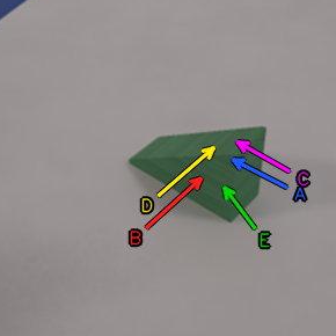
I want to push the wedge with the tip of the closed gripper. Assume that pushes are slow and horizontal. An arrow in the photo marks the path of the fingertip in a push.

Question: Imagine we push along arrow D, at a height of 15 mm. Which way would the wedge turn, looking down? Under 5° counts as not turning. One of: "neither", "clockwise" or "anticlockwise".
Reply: clockwise
